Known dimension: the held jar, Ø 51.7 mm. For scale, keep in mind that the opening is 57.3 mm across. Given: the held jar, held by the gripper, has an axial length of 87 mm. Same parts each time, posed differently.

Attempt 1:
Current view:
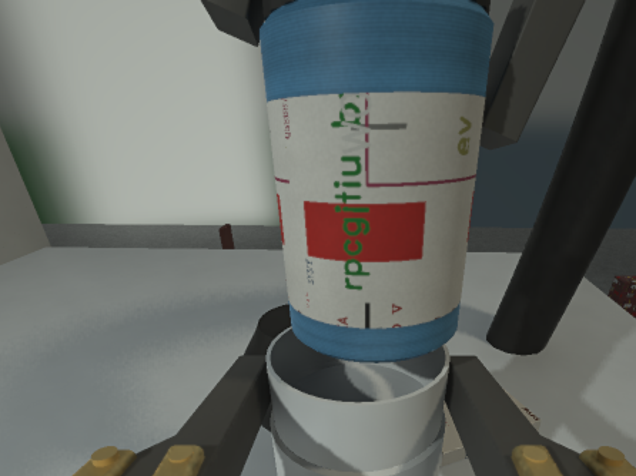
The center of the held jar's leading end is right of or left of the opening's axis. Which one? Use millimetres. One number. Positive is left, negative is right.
-5.1
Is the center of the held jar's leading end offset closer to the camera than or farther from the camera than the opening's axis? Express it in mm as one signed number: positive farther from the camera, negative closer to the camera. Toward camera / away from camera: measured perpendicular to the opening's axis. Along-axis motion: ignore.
-0.4

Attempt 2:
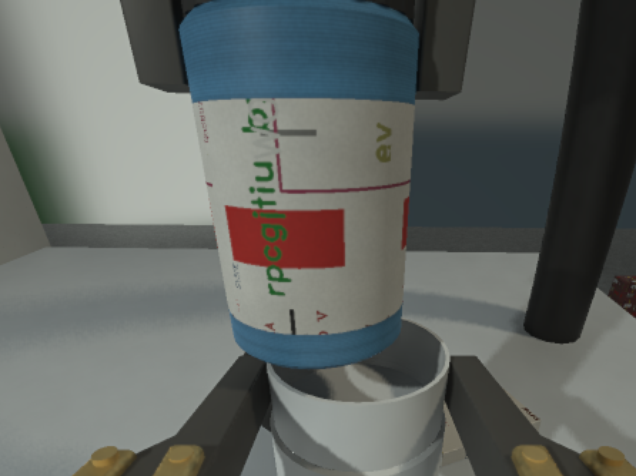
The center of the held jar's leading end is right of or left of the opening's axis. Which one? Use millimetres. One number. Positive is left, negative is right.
12.4
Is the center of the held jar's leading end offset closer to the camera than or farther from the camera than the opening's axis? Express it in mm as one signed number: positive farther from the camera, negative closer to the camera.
-1.3

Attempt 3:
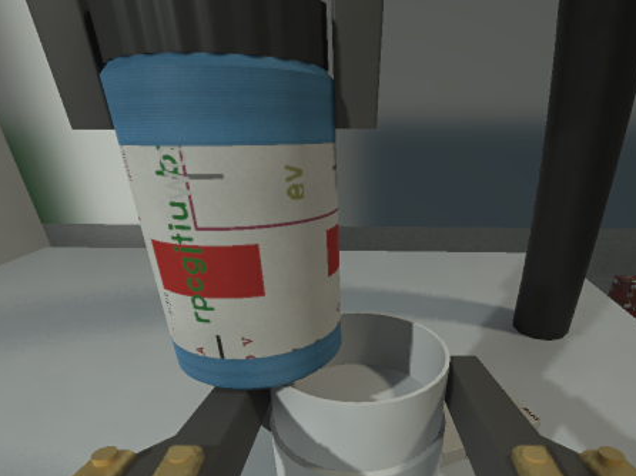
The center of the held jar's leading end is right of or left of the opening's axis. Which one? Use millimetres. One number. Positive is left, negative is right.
30.9

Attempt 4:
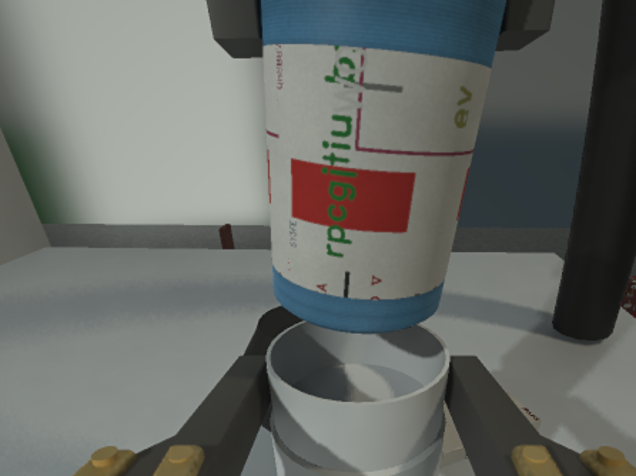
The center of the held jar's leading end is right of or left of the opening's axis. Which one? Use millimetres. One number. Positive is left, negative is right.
0.3
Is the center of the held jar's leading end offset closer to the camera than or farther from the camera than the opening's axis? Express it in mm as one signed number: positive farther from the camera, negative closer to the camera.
3.3

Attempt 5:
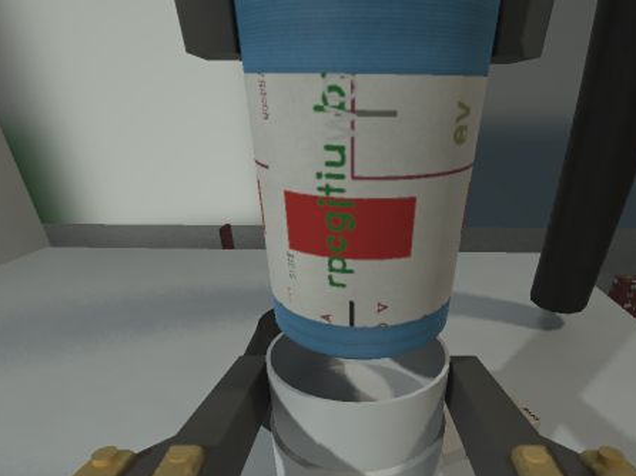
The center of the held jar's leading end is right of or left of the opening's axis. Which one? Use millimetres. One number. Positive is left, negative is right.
-1.0
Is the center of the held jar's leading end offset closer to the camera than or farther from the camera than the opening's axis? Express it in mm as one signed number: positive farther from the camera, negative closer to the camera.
-2.8

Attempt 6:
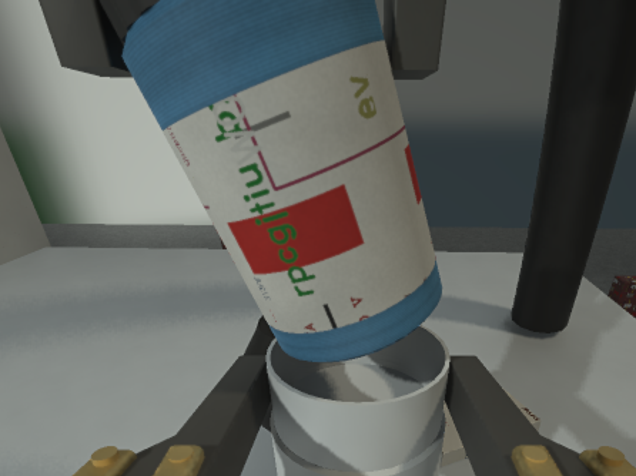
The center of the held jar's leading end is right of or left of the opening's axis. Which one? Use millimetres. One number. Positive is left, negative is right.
-0.4
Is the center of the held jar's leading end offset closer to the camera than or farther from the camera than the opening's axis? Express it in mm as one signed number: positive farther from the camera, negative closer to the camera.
-3.3
